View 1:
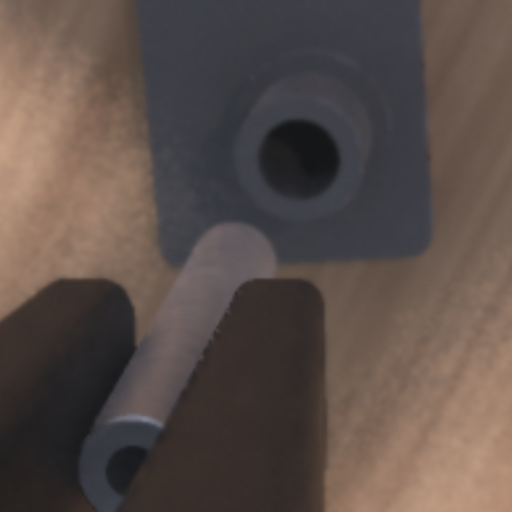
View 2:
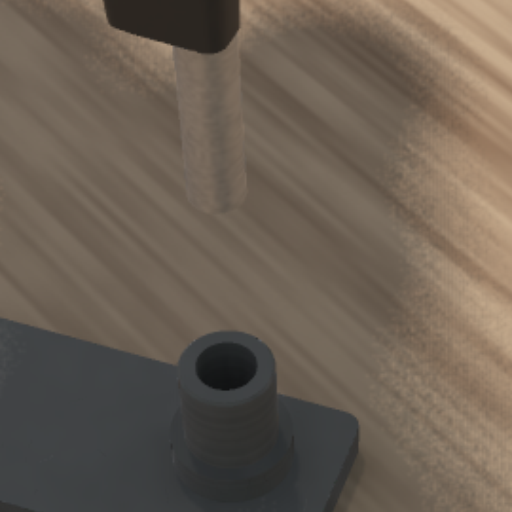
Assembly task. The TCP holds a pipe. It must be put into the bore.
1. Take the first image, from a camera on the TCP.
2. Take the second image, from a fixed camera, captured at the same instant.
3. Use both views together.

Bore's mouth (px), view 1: [298, 159]
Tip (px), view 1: [234, 263]
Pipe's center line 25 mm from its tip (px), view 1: [194, 346]
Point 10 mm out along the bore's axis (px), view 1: [290, 179]
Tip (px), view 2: [217, 192]
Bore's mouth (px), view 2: [226, 366]
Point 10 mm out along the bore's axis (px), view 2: [222, 316]
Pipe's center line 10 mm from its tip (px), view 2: [212, 128]
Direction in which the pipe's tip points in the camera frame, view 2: [-0.03, 0.62, 0.79]
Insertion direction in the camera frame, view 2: [-0.03, 0.62, 0.79]
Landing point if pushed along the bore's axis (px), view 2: [231, 383]
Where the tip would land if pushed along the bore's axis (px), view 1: [275, 178]

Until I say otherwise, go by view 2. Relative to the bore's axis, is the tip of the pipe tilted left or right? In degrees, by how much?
0°

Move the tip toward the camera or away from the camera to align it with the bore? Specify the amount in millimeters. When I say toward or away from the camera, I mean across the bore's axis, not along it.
3 mm away

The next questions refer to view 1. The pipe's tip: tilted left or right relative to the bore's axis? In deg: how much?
0°
